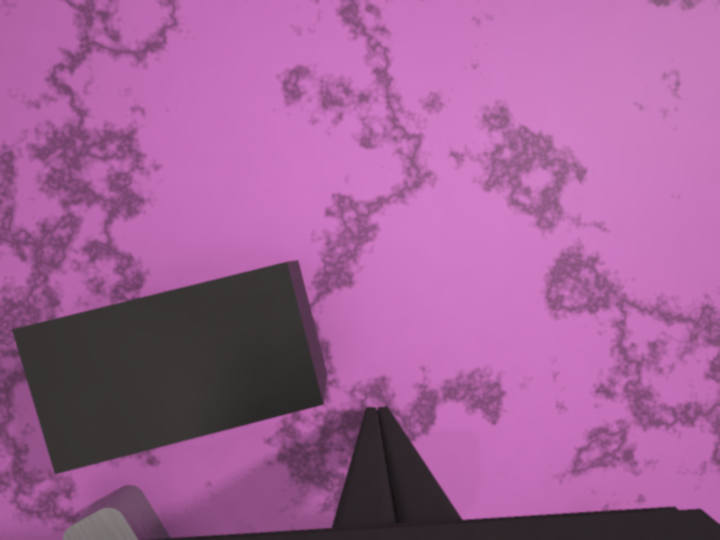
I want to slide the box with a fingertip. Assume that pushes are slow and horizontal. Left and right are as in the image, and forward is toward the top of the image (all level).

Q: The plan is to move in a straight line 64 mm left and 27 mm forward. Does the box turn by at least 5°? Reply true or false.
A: true

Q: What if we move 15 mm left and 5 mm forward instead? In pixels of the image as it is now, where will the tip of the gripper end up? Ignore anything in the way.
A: [334, 410]
